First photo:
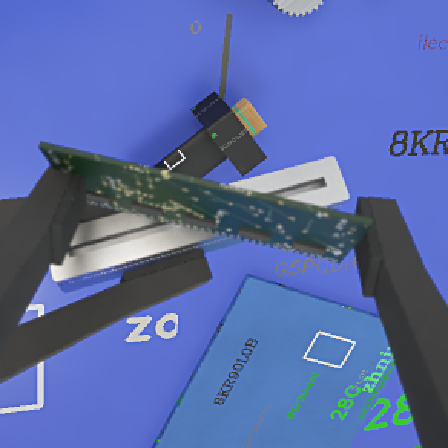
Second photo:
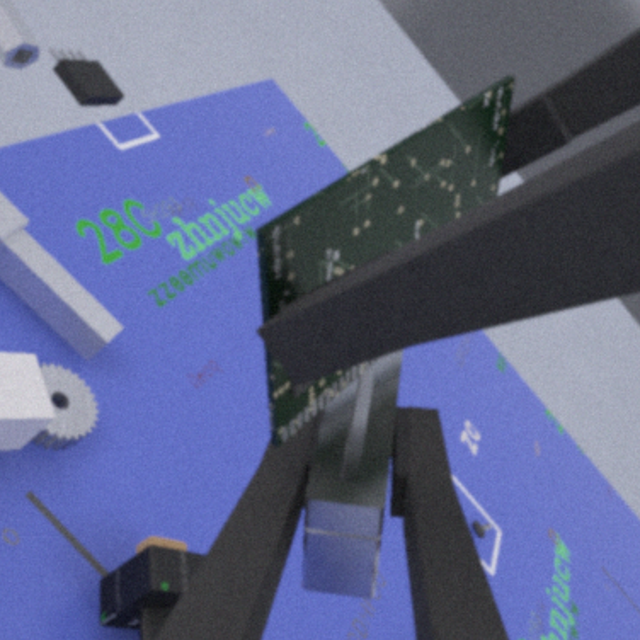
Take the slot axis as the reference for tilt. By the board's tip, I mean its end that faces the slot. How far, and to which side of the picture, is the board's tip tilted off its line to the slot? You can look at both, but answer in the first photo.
6° to the right
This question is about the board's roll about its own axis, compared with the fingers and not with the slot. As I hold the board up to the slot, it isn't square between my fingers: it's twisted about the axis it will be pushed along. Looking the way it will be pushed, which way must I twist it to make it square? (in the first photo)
Counterclockwise
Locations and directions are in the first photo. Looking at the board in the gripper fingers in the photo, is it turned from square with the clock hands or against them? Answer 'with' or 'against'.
with
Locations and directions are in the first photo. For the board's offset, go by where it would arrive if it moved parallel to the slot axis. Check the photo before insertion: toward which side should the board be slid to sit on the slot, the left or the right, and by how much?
The left, 1.1 mm
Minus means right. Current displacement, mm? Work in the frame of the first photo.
-1.1 mm
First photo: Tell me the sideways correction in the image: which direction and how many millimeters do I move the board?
Left, 1.1 mm
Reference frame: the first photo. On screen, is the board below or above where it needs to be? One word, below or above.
below
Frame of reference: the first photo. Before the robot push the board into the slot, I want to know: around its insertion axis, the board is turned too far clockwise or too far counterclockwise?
Too far clockwise
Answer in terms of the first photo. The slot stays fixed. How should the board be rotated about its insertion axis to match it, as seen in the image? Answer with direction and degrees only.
counterclockwise 31 degrees
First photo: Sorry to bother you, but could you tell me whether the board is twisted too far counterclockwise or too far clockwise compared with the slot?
Clockwise
